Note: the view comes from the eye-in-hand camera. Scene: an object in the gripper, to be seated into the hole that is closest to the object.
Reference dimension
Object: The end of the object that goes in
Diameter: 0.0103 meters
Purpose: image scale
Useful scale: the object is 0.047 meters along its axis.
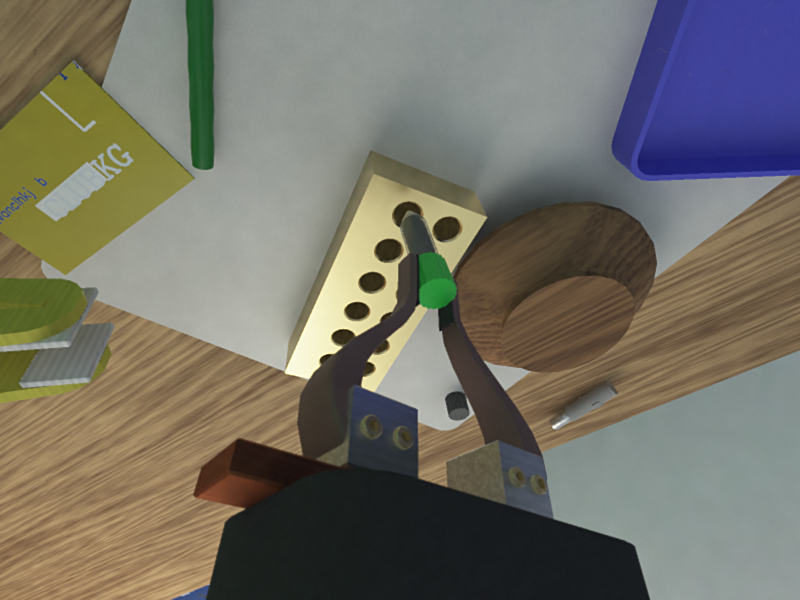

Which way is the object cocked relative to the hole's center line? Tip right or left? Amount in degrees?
3 deg left

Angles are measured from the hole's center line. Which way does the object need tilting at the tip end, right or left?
Right

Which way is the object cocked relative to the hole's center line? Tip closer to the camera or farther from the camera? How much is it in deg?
3 deg closer

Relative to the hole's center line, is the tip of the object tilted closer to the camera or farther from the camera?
Closer

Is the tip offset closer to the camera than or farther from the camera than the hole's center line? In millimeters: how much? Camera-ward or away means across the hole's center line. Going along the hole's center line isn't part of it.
6 mm closer

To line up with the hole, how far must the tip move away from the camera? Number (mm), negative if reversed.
+6
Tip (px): (409, 213)
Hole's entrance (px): (407, 215)
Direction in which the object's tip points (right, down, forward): [-0.15, -0.67, 0.73]
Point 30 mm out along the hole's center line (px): (417, 257)
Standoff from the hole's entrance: 9 mm
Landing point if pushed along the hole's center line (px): (406, 202)
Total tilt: 4 deg
